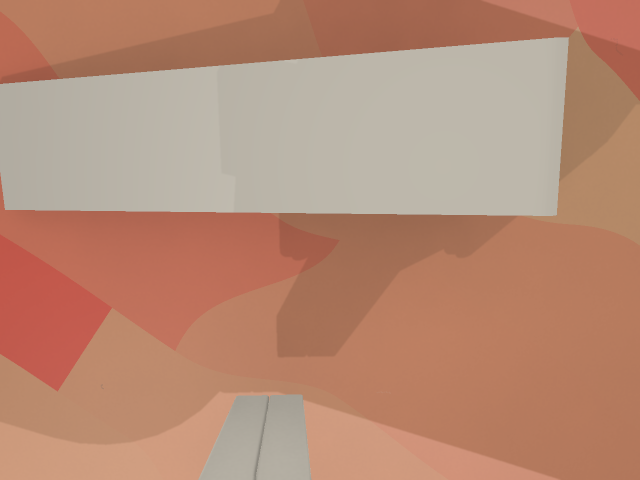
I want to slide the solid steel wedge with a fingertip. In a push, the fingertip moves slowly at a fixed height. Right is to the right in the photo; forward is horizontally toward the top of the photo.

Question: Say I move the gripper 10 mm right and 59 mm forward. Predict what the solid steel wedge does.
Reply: It slides along with almost no turn.
